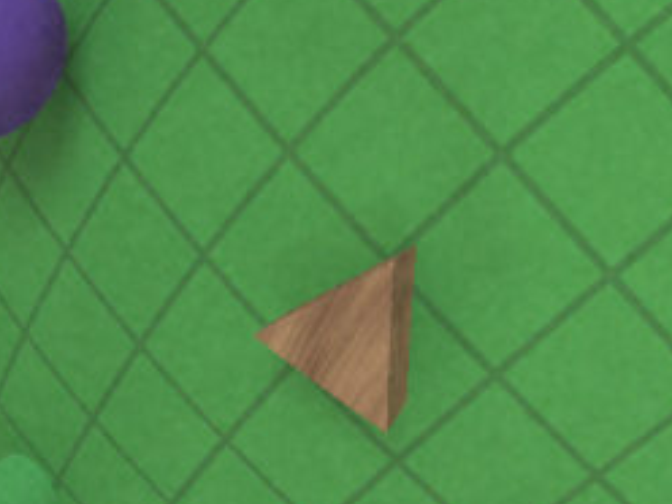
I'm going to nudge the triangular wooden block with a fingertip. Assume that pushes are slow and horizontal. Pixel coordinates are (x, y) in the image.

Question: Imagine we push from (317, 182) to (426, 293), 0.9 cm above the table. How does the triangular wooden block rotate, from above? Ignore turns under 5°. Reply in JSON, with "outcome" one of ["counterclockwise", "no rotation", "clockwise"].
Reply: {"outcome": "clockwise"}
